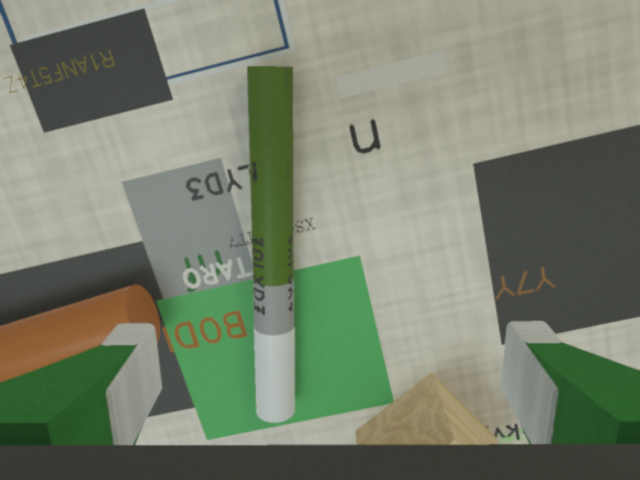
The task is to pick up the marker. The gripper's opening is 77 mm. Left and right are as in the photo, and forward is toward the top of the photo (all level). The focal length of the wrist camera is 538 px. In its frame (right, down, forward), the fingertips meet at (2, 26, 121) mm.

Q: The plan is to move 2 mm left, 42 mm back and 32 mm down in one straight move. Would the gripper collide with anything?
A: No.
